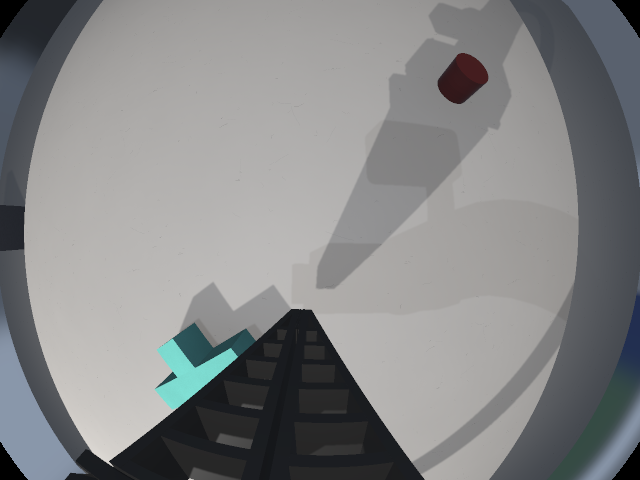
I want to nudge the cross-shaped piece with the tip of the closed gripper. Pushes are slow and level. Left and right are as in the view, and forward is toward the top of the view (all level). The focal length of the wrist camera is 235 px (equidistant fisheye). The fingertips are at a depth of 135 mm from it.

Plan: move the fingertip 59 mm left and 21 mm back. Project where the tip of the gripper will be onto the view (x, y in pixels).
(214, 342)

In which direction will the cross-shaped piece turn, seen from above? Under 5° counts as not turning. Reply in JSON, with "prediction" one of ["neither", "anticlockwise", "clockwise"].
{"prediction": "anticlockwise"}

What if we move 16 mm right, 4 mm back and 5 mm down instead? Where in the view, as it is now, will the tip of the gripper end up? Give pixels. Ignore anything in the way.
(327, 322)

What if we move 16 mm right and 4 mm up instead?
(328, 321)
